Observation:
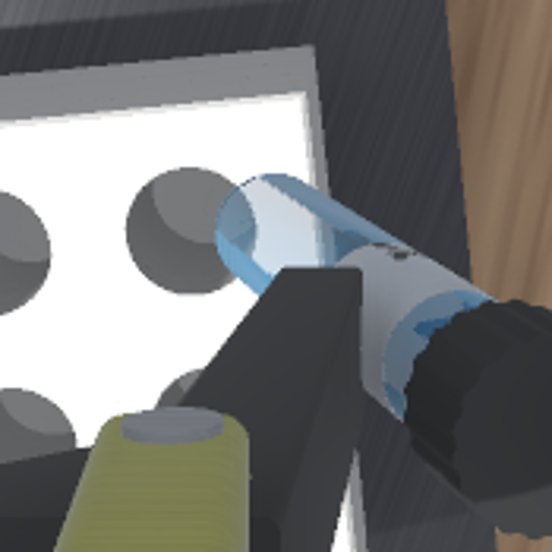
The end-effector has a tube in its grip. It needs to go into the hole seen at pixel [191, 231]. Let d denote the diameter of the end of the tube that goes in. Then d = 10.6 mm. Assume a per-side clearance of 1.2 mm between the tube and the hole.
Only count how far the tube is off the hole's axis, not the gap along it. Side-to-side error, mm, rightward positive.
8.5 mm
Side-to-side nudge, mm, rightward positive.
-8.5 mm
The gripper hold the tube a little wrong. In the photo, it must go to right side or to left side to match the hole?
Left side
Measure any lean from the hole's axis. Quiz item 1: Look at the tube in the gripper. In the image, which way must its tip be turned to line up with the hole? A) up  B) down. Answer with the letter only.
B
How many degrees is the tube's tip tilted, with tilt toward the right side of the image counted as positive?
-17°
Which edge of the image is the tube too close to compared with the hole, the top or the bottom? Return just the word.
top
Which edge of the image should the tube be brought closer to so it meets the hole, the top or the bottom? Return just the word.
bottom
